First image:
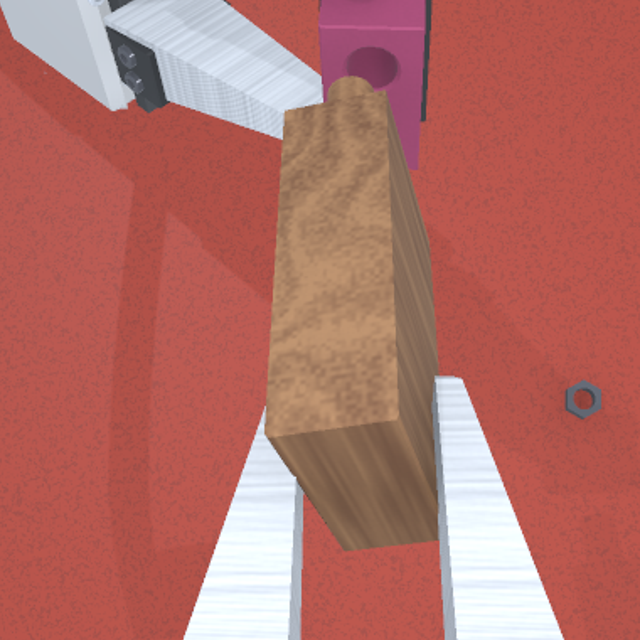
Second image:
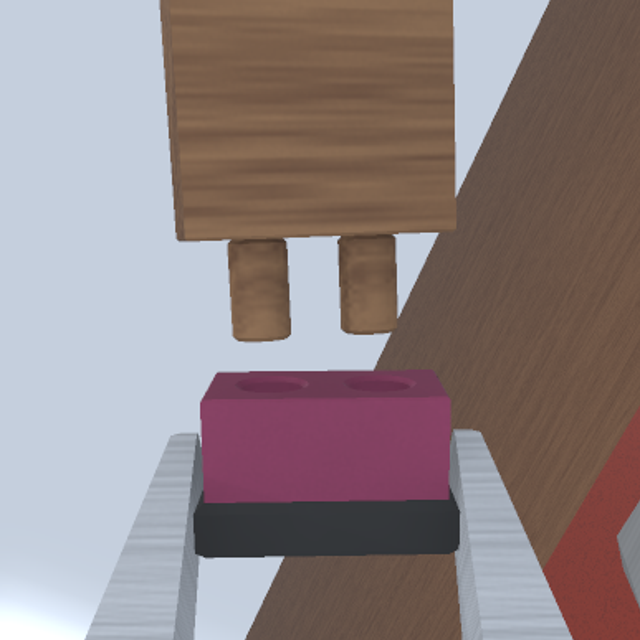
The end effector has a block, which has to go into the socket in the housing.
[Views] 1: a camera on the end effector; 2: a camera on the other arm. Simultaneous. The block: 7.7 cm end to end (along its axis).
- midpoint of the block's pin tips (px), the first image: (362, 127)
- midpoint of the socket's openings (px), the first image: (372, 104)
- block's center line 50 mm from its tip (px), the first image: (365, 339)
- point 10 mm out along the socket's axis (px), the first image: (369, 140)
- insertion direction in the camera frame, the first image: [0.04, -0.82, 0.57]
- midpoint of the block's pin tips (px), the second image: (316, 335)
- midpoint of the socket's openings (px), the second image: (325, 383)
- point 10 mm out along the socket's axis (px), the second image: (324, 318)
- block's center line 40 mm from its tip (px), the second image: (304, 52)
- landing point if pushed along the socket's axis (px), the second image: (317, 386)
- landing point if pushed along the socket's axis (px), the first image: (364, 99)

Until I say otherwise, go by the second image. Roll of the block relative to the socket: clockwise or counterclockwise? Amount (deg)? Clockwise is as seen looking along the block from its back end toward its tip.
counterclockwise, 13.4°

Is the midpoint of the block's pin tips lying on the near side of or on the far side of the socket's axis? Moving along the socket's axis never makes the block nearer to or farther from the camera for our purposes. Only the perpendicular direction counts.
near side

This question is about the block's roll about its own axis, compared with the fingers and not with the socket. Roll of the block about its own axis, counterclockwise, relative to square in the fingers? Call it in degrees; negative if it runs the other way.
13.4

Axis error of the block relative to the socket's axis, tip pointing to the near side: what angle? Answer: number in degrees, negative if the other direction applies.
3.5

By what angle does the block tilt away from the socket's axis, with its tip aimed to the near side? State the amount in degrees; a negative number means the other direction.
3.5

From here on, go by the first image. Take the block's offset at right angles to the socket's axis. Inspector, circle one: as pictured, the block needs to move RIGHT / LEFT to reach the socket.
Right

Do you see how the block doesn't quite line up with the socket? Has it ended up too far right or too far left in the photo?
It's ended up too far left.
